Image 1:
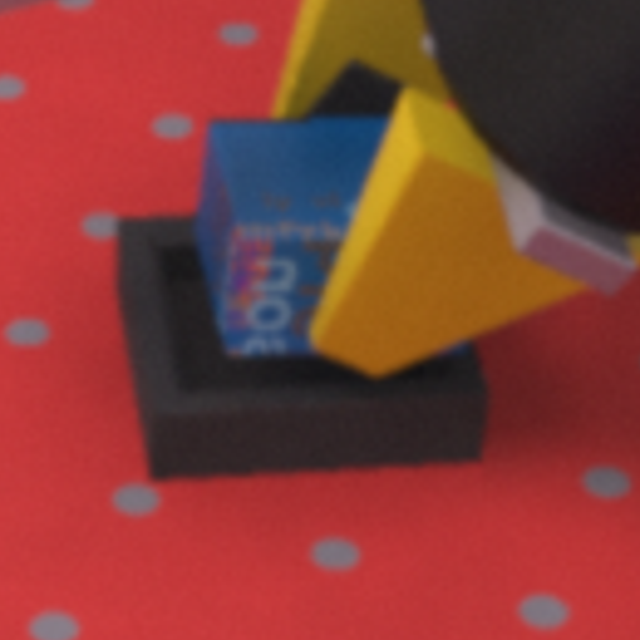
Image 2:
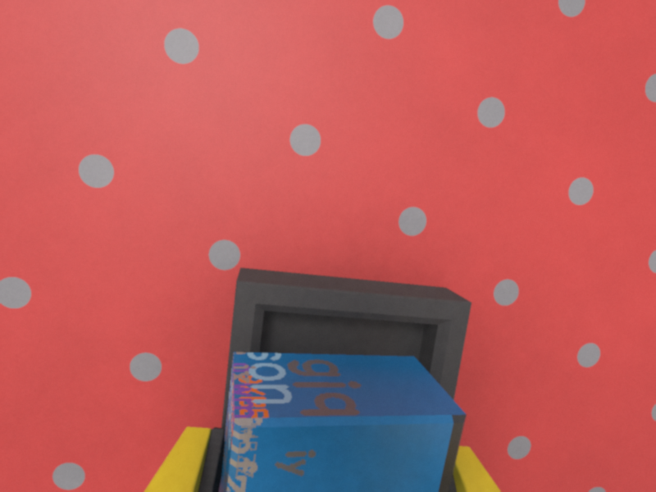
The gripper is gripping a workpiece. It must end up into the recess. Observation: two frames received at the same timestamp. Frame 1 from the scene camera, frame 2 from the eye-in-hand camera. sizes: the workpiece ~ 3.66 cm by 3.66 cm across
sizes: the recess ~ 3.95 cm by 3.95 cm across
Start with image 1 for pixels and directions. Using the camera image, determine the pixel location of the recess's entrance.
[297, 301]

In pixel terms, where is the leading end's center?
[325, 294]

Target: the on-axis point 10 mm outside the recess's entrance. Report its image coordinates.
[301, 249]

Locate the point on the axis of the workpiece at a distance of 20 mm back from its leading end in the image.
[341, 181]

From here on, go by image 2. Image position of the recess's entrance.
[343, 406]

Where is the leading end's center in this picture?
[315, 434]

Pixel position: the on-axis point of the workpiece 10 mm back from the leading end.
[326, 470]

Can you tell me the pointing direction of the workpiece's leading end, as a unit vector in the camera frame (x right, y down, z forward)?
[-0.23, -0.22, 0.95]

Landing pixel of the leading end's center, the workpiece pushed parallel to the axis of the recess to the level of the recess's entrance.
[312, 417]

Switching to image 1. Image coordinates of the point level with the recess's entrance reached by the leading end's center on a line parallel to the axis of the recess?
[322, 325]

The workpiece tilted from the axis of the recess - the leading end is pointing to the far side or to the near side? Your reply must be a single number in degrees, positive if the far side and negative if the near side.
-5.7

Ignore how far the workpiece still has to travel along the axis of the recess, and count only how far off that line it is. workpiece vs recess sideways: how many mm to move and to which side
4.3 mm, left

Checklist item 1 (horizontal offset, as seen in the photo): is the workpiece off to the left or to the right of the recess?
Right

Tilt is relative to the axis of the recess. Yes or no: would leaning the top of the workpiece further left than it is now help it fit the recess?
yes

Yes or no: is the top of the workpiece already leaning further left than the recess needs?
no

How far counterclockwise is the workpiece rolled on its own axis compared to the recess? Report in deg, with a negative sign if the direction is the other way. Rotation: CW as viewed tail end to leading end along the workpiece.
0.1

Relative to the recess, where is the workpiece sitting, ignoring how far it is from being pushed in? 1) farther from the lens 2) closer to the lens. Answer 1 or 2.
2

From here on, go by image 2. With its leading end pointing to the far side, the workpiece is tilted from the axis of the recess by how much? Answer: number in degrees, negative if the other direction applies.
-5.1
